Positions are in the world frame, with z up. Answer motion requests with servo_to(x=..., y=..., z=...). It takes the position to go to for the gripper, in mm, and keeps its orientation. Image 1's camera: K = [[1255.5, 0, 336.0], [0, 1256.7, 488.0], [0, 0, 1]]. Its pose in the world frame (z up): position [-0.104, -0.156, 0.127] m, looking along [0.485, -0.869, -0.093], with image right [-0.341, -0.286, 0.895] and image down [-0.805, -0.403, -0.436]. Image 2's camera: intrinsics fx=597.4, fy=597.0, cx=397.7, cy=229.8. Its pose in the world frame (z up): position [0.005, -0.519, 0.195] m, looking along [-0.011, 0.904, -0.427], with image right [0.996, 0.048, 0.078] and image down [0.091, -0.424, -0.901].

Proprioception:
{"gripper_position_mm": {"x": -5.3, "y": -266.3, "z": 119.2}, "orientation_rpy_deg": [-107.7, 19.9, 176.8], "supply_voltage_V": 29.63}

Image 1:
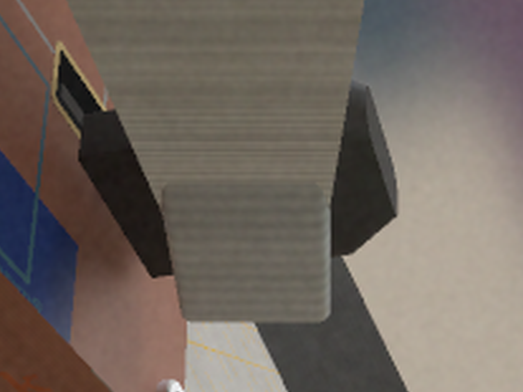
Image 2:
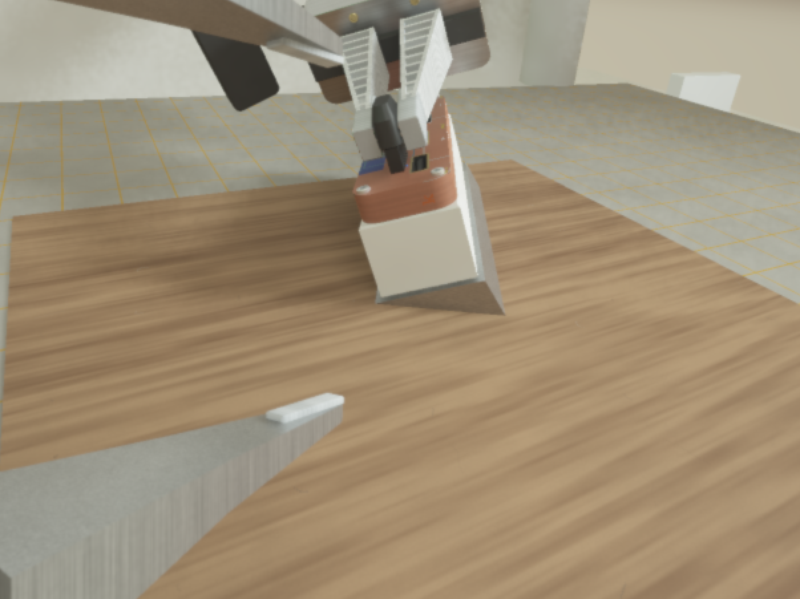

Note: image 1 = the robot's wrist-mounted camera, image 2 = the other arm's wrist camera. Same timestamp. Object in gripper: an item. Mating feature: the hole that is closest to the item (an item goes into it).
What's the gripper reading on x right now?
-5.3
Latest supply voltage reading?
29.63 V
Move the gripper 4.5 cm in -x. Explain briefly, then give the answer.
Now at {"x": -5.3, "y": -266.3, "z": 119.2}
Move by {"x": -45.0, "y": 0.0, "z": 0.0}
x: -5.3 - 45.0 = -50.3
y: -266.3 + 0.0 = -266.3
z: 119.2 + 0.0 = 119.2
=> servo_to(x=-50.3, y=-266.3, z=119.2)
